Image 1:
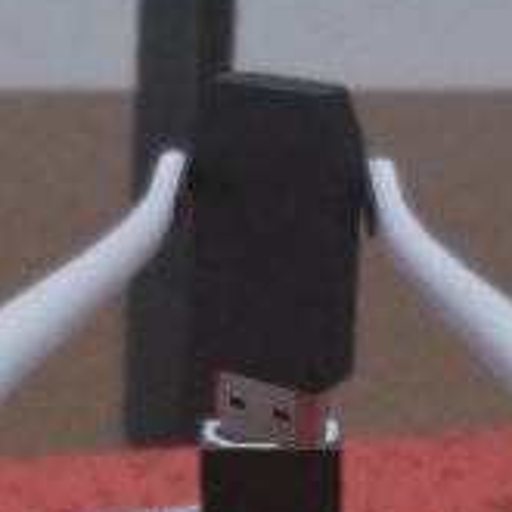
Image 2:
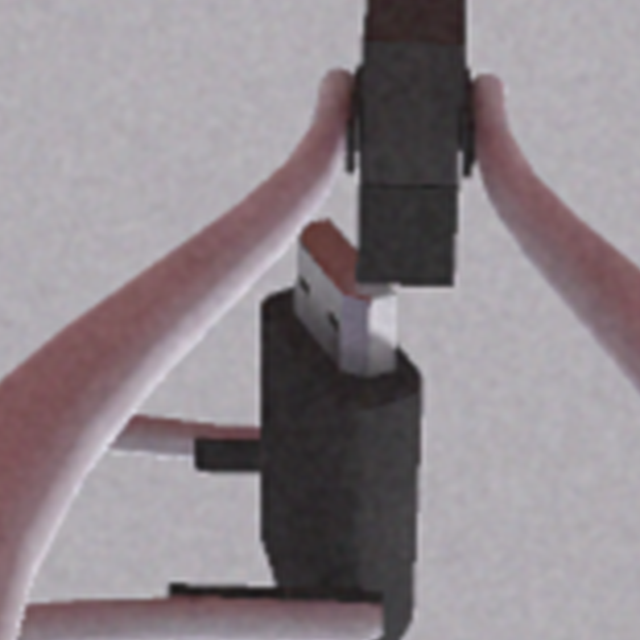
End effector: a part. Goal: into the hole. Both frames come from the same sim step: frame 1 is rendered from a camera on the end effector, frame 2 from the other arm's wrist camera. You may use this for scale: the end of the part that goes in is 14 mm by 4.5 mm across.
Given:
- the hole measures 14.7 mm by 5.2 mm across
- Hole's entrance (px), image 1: (270, 434)
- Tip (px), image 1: (267, 434)
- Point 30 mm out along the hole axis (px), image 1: (266, 210)
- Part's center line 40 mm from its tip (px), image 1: (277, 120)
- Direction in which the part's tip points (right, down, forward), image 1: [-0.03, 0.98, 0.21]
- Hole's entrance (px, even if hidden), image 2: (407, 232)
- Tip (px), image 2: (340, 258)
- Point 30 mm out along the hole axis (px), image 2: (397, 494)
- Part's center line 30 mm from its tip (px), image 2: (336, 508)
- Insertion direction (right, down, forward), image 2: [0.04, -0.93, -0.38]
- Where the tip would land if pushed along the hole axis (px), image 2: (341, 231)
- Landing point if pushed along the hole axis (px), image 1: (268, 456)
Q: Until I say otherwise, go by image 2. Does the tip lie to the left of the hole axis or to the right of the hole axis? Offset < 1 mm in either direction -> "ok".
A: Left
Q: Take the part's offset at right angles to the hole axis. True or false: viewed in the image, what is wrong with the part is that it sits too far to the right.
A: False
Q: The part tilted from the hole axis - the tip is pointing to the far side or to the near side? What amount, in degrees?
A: Near side, 3°
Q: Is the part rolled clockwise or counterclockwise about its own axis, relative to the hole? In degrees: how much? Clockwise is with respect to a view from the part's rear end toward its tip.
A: Clockwise, 29°
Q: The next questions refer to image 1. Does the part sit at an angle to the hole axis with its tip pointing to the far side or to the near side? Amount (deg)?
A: 0°
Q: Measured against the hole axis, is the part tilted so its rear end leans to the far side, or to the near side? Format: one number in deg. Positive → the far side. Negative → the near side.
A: 0
